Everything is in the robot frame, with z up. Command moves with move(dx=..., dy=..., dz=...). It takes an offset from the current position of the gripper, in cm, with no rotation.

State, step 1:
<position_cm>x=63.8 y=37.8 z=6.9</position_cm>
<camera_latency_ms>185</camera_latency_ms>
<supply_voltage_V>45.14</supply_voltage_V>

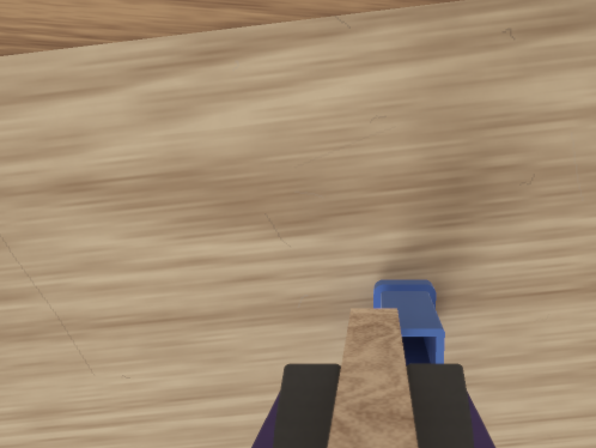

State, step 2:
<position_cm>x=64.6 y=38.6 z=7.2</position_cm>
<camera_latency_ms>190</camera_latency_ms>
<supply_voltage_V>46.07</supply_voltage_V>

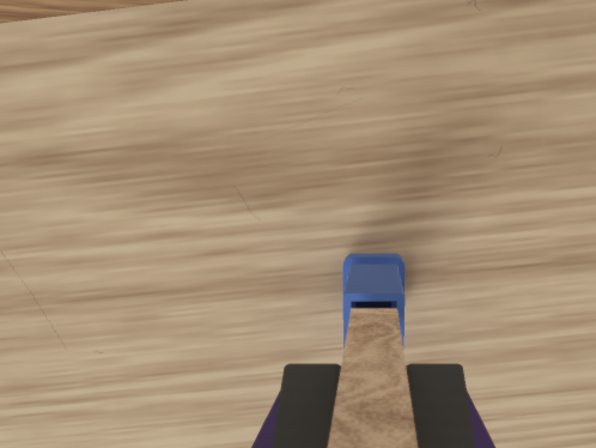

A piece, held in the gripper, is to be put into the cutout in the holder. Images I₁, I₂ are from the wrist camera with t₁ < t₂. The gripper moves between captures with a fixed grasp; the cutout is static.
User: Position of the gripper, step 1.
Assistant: x=63.8 y=37.8 z=6.9
